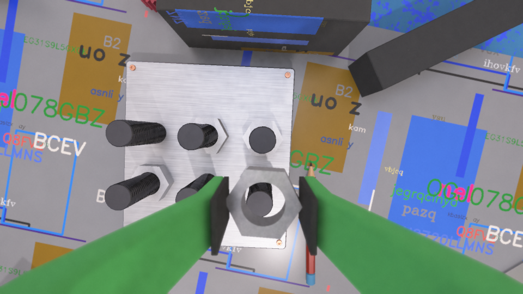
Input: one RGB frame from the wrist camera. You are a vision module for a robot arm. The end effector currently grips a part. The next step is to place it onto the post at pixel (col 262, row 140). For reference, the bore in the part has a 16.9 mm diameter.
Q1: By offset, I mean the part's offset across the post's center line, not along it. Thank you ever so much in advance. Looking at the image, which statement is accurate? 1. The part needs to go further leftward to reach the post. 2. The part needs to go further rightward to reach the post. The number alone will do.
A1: 1
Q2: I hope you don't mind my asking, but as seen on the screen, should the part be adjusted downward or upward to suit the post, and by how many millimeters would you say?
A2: Upward, 23.0 mm
